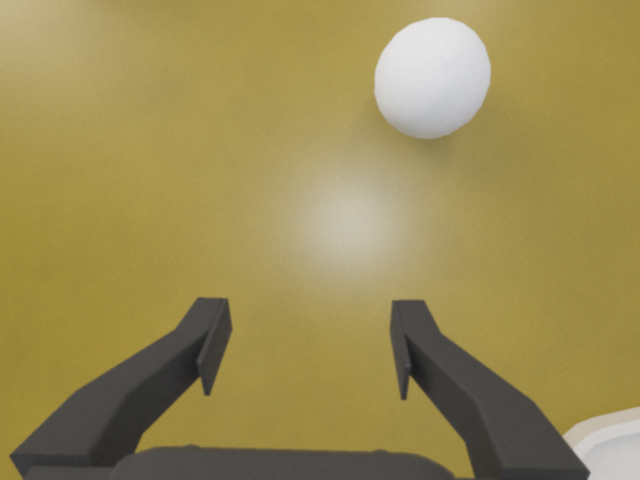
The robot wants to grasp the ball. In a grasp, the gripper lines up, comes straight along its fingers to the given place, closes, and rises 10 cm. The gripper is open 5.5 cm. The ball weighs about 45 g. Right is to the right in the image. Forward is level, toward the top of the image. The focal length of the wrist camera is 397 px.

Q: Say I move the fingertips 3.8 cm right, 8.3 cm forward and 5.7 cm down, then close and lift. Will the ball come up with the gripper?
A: No

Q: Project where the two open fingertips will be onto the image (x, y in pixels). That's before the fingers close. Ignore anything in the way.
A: (338, 127) and (450, 127)
